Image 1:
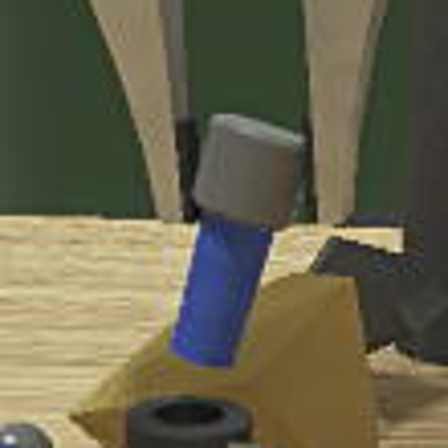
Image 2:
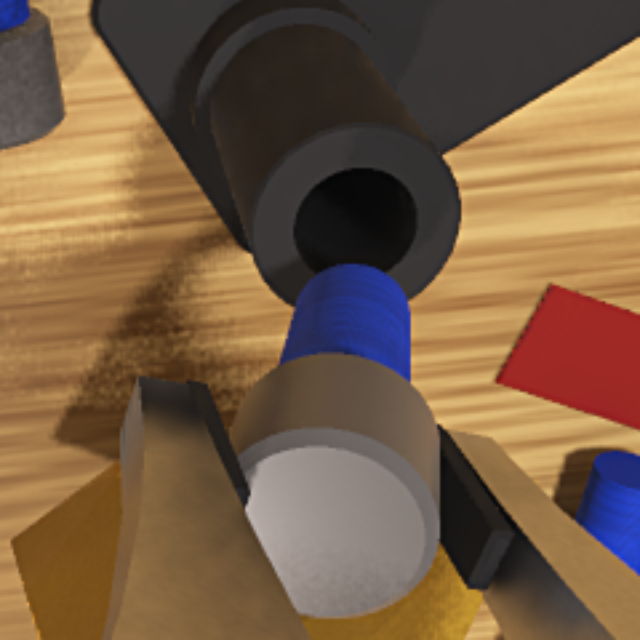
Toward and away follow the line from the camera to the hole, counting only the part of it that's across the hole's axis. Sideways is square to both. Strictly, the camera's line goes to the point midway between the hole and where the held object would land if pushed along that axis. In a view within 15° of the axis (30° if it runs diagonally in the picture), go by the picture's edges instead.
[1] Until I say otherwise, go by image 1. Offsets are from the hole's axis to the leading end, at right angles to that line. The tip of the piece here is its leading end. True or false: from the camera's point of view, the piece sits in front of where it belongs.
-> False
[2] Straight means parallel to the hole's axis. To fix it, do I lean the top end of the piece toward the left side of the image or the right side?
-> Left side
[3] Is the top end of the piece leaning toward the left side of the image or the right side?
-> Right side
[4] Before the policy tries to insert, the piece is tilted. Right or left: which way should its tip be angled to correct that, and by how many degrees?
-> Right, 14 degrees
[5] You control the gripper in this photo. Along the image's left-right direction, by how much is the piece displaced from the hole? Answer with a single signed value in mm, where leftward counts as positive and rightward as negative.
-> -2.1 mm
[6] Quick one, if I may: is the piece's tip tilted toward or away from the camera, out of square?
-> Away
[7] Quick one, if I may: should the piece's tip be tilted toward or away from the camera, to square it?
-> Toward
